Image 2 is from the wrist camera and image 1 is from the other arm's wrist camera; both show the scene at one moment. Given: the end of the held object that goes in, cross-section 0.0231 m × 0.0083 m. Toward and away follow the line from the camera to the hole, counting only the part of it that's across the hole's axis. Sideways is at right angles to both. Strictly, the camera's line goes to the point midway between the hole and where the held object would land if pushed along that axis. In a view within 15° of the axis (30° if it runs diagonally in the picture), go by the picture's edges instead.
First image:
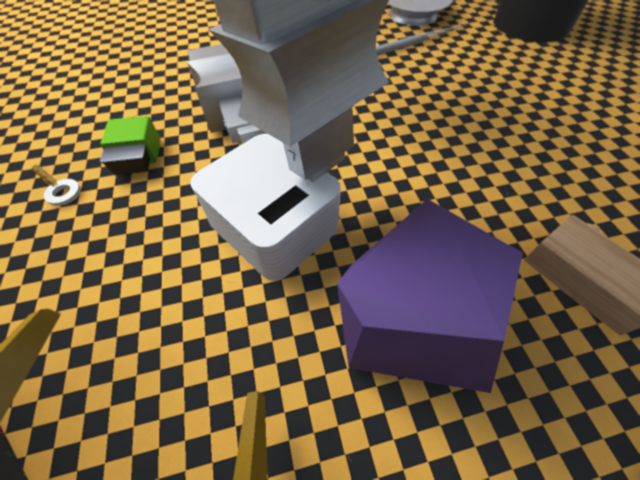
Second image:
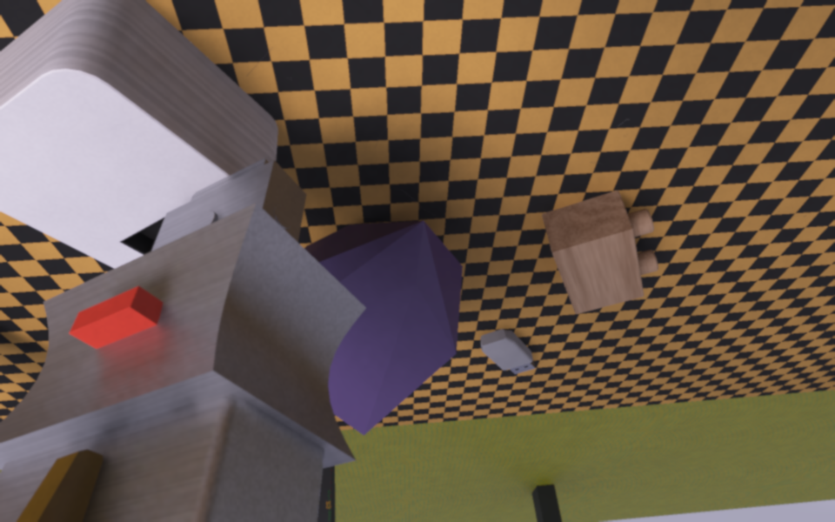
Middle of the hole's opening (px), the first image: [283, 204]
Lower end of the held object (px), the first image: [323, 167]
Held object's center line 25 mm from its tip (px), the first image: [317, 123]
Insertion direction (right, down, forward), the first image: [0.01, 0.55, 0.83]
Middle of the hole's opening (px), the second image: [165, 233]
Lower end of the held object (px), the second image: [240, 186]
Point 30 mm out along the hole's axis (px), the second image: [146, 332]
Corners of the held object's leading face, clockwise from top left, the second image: [195, 192], [264, 157], [286, 180], [218, 212]
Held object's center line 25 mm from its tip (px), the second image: [218, 263]
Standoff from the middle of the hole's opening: 0.9 mm
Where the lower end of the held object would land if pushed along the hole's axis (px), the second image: [240, 183]
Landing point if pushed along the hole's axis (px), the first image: [323, 168]

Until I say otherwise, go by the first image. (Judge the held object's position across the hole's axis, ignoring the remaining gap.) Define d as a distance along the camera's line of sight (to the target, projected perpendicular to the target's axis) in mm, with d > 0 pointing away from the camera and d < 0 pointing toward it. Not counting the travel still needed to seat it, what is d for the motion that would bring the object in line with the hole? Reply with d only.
-21.7

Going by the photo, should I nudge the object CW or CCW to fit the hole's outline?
Nudge it 2° CCW.

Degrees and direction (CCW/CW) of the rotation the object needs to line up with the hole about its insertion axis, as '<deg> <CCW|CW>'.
2 CCW

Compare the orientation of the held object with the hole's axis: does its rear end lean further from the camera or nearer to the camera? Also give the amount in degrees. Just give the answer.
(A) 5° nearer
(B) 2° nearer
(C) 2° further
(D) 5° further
D

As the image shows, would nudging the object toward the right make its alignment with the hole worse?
Yes

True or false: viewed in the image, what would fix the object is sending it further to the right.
False

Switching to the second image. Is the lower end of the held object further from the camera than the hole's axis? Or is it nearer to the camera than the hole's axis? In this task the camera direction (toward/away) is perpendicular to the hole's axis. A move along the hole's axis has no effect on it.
Nearer

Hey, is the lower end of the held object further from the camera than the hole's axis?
No

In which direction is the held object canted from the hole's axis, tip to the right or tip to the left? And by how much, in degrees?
7° right

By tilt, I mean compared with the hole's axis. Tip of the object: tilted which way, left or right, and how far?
7° to the right
